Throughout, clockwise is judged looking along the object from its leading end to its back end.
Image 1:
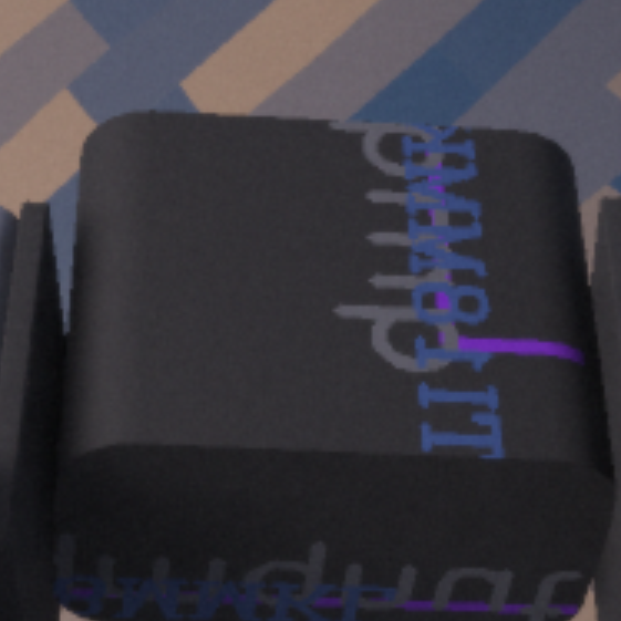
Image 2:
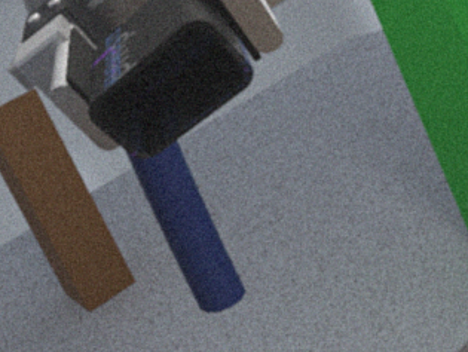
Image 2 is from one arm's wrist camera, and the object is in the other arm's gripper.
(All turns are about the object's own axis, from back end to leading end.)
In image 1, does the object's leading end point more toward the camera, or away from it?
Away
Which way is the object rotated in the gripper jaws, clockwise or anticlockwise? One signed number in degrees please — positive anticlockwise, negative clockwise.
6
